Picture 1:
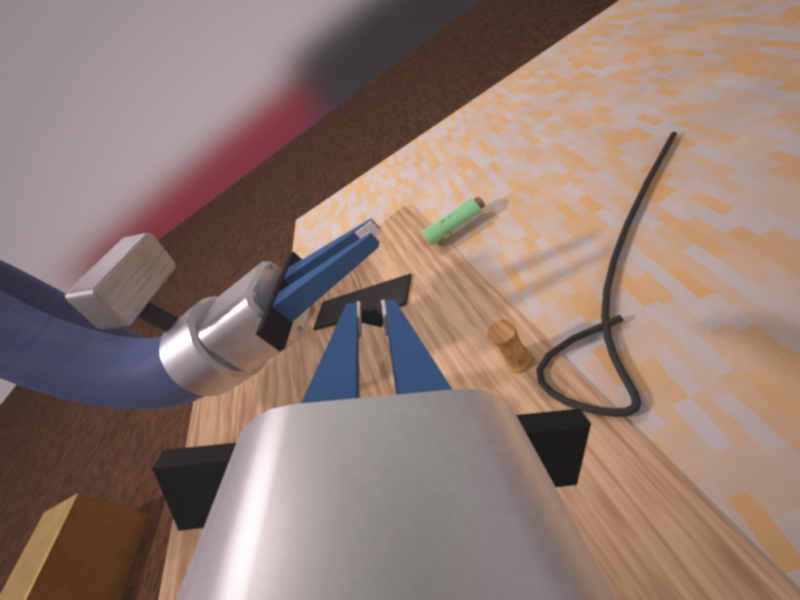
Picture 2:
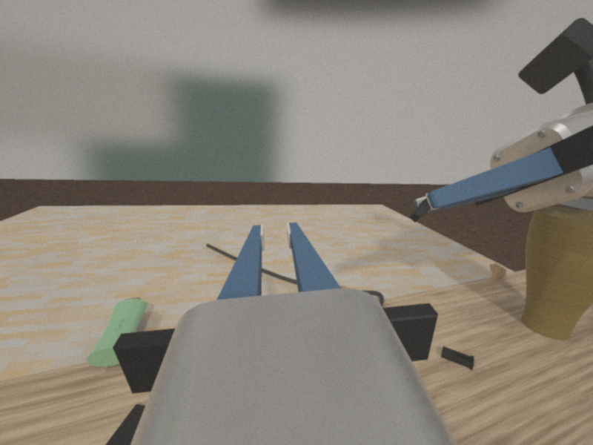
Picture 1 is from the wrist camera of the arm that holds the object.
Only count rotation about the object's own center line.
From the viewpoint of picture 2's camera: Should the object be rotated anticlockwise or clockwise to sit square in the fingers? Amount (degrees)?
Clockwise, 17.6°
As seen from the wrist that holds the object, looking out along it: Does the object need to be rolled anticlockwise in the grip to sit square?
Yes
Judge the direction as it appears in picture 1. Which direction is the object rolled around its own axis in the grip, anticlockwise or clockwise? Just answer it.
Clockwise
